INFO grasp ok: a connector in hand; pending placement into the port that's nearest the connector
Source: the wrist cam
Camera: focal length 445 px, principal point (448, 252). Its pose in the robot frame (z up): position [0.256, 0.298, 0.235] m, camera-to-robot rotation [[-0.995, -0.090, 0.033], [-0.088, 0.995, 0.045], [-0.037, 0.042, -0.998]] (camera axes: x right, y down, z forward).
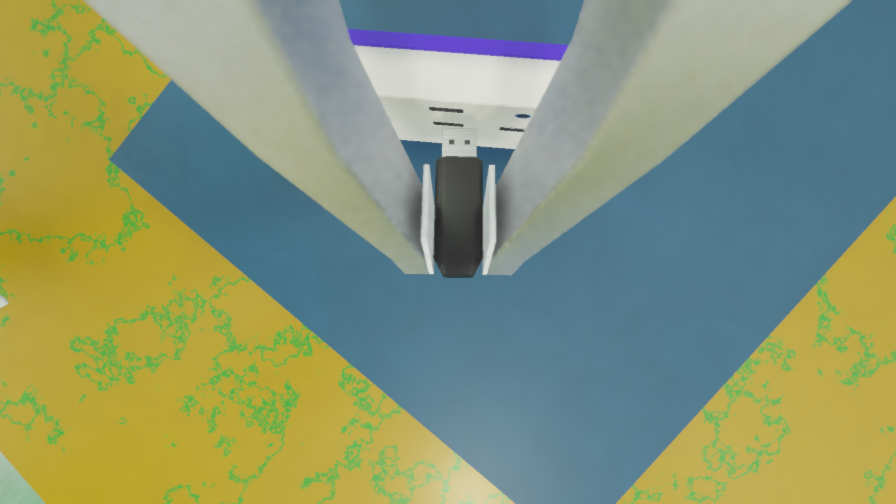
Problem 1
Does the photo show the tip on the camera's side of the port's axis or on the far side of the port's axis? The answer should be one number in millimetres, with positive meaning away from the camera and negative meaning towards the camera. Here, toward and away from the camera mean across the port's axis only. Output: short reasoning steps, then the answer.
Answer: Tip at (459, 131), port at (446, 110)
Gap along the axis ≈ 7.5 mm
Pushed straight in, it lands at (461, 109)
Its miss has a component of 1.5 px towards the camera
Scale that way ≈ 0.77 px/mm
Offset = 1.5 / 0.77 = 1.9 mm
So: -1.9

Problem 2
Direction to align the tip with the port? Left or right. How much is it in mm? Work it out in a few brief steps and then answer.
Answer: Tip at (459, 131), port at (446, 110)
Gap along the axis ≈ 7.5 mm
Pushed straight in, it lands at (461, 109)
Its miss has a component of 15.1 px right
Scale that way ≈ 2.79 px/mm
Offset = 15.1 / 2.79 = 5.4 mm
So: 5.4 mm left

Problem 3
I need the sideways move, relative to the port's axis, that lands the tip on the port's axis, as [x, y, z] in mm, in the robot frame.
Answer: [5.5, 0.0, -1.7]

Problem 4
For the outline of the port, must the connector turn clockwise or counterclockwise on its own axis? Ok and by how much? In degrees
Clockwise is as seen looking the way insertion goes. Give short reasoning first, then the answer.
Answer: Across its tip, its midline runs from (442, 131) to (476, 131)
Matched to the port, that would run from (442, 131) to (476, 131)
So it's rolled about 0°
So: 0°

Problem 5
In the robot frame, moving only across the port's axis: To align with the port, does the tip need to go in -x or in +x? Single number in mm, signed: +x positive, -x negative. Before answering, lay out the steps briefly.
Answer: Move right ≈ -5.4 mm, along [-1.00, 0.00, -0.05]
Move away from the camera ≈ 1.9 mm, along [0.05, 0.00, -1.00]
x: -5.4 × -1.0 + 1.9 × 0.05 = 5.5 mm
So: 5.5

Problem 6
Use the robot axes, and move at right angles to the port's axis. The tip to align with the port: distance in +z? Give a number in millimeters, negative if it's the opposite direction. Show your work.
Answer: Move right ≈ -5.4 mm, along [-1.00, 0.00, -0.05]
Move away from the camera ≈ 1.9 mm, along [0.05, 0.00, -1.00]
z: -5.4 × -0.05 + 1.9 × -1.0 = -1.6 mm
So: -1.6

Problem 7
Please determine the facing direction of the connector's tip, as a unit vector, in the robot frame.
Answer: [0.08, -0.94, -0.33]

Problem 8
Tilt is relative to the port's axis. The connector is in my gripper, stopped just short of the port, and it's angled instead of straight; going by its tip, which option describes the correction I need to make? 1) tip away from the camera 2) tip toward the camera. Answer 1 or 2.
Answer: 2
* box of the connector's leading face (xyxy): [442, 127, 476, 134]
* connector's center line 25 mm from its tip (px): (458, 195)
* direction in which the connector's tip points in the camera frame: [0.02, -0.96, 0.29]
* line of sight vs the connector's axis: 58°
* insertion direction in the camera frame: [0.09, -1.00, -0.04]
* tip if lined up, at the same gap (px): (444, 131)
